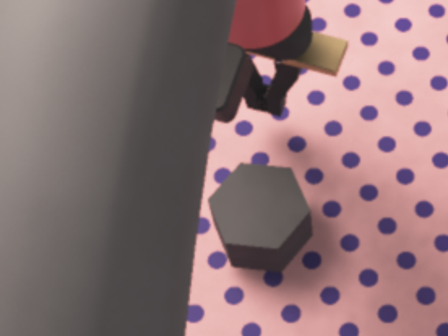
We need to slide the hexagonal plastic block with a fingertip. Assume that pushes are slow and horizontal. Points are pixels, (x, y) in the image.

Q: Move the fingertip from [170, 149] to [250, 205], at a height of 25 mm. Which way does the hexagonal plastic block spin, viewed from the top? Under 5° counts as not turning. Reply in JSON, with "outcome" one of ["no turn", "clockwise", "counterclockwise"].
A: {"outcome": "no turn"}
